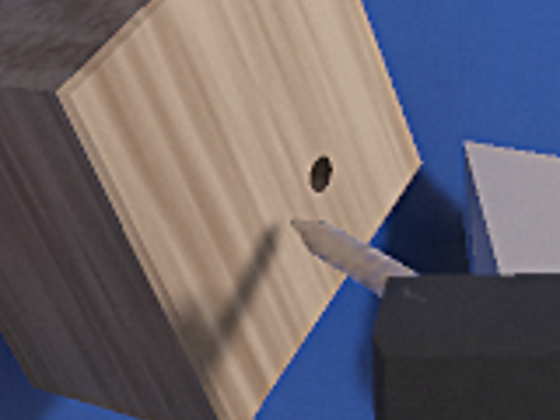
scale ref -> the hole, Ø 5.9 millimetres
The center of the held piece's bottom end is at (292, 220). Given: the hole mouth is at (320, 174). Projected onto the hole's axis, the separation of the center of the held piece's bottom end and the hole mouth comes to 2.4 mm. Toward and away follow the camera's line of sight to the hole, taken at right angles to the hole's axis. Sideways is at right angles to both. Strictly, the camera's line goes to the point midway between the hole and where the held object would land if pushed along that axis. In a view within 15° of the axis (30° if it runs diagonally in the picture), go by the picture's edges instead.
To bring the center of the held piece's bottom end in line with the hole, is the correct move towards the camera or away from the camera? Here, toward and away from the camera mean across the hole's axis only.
Away

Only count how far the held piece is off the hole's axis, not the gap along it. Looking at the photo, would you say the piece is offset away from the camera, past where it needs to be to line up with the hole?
No

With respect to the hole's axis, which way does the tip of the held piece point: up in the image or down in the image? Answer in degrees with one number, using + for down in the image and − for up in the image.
-12

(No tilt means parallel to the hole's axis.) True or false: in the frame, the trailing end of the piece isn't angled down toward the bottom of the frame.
False

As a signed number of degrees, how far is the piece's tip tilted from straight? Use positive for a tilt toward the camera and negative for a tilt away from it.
-12°

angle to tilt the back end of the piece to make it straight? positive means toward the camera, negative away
-12°
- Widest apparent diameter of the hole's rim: 38 px
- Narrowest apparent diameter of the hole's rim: 21 px
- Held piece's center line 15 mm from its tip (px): (349, 255)
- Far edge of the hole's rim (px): (331, 176)
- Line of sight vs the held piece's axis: 43°
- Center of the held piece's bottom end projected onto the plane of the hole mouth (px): (280, 218)
